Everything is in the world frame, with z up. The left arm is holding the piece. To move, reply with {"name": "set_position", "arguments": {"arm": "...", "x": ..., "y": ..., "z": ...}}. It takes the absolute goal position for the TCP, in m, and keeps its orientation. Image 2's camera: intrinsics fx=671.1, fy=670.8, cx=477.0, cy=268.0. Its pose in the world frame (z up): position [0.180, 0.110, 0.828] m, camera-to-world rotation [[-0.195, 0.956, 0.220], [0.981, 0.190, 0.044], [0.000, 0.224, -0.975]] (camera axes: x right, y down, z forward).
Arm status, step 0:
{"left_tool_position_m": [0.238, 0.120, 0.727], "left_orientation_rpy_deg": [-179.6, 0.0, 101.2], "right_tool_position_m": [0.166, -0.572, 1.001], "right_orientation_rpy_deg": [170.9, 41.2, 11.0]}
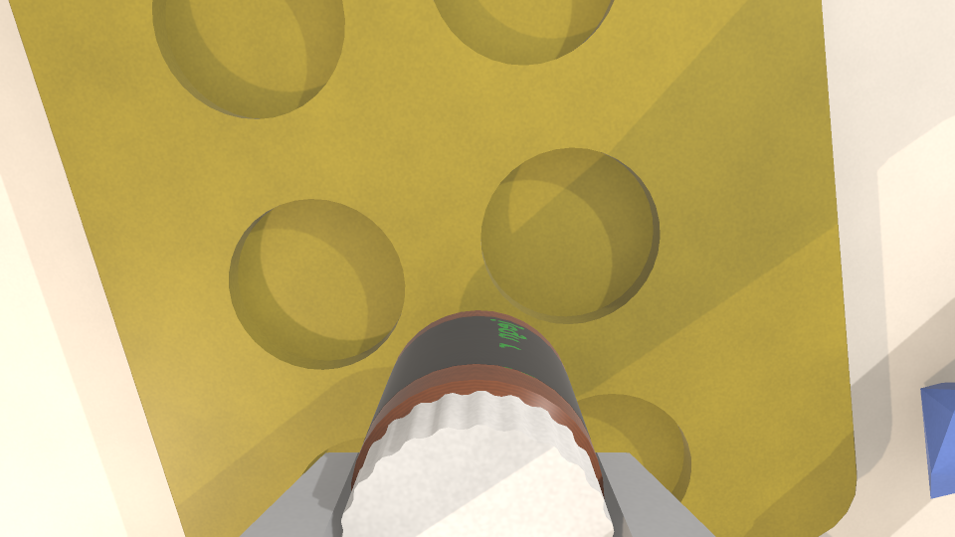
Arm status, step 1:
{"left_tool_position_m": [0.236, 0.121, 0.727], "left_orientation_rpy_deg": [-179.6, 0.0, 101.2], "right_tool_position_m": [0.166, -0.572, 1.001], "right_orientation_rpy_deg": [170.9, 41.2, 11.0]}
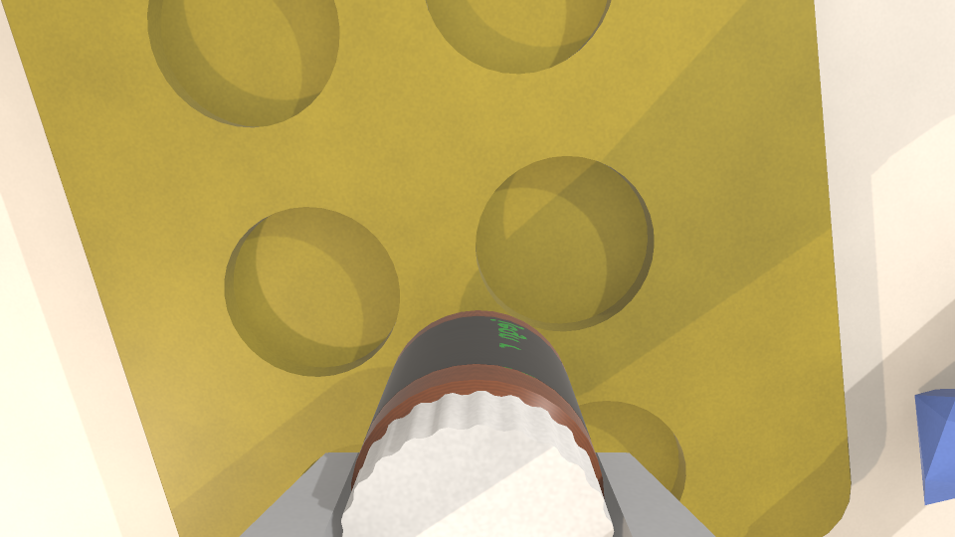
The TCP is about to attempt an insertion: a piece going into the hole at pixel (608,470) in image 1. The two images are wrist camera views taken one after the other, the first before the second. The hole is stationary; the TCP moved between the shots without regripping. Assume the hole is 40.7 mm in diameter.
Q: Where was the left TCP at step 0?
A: [0.238, 0.120, 0.727]
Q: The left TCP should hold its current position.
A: {"name": "set_position", "arguments": {"arm": "left", "x": 0.236, "y": 0.121, "z": 0.727}}
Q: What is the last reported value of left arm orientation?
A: [-179.6, 0.0, 101.2]
